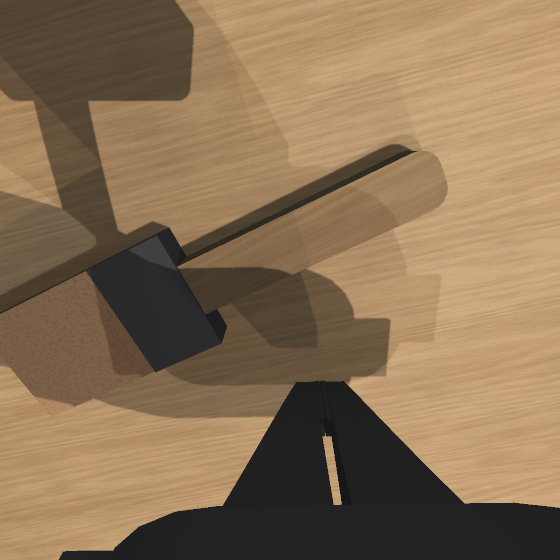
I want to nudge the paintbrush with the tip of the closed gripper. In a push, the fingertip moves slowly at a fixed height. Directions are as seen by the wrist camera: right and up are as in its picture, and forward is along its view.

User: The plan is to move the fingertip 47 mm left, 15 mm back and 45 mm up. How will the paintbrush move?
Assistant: It slides, and turns counterclockwise by about 15° (seen from above).
